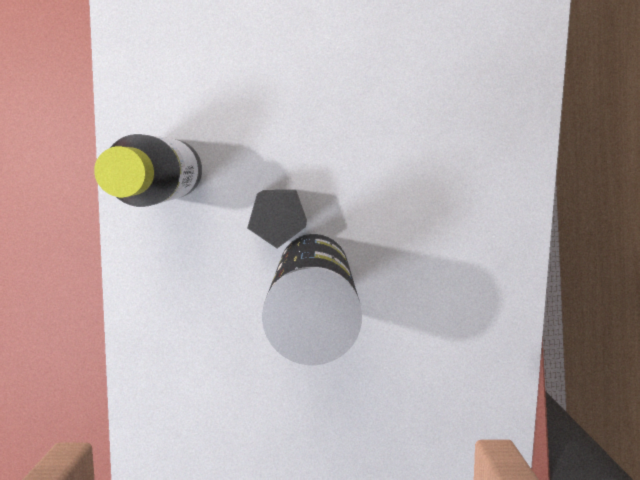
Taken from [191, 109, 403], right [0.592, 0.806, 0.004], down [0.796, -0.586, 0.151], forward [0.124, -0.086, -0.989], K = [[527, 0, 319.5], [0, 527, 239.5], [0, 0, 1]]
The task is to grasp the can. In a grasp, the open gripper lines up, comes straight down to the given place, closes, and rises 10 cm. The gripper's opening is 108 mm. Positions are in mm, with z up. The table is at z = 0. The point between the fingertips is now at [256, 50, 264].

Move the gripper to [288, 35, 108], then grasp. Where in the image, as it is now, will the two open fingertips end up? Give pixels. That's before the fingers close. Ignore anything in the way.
[221, 369] and [405, 367]

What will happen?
The fingers miss it, and close on air.

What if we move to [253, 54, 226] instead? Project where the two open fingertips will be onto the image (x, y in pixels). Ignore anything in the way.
[144, 394] and [448, 392]

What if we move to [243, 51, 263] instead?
[73, 431] and [452, 428]
